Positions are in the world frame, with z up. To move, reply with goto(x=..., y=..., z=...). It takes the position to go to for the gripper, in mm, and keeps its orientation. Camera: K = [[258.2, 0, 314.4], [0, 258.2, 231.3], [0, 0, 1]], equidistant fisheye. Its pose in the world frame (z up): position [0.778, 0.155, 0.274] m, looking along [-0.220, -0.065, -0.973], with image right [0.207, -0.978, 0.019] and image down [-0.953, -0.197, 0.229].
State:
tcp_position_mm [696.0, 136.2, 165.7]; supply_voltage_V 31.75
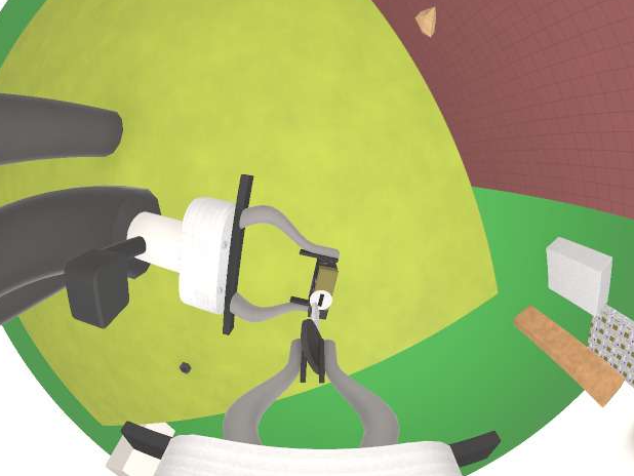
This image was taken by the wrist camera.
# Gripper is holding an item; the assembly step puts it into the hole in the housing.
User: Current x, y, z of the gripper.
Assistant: [696.0, 136.2, 165.7]
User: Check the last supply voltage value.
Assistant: 31.75 V
